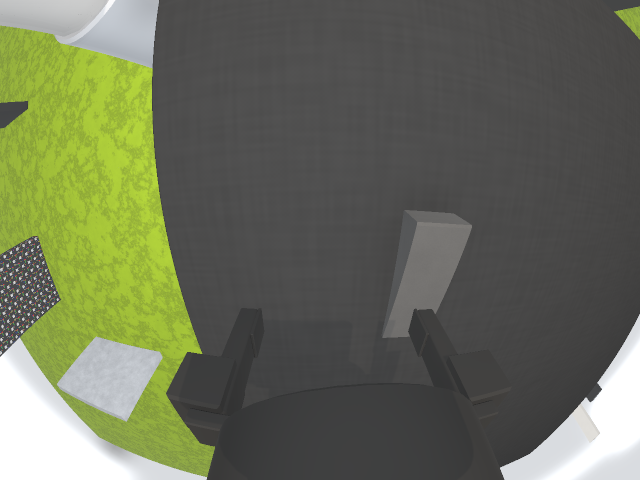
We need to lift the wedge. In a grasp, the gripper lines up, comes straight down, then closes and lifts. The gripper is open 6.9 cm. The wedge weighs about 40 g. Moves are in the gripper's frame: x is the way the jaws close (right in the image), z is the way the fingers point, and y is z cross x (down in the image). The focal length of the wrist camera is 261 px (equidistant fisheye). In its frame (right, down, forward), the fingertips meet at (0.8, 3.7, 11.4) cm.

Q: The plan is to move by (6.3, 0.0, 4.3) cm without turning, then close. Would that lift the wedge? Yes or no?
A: Yes

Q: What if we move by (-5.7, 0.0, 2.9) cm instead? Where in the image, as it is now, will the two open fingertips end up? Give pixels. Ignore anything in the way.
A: (181, 281) and (294, 287)

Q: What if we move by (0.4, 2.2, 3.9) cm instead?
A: (283, 309) and (392, 309)
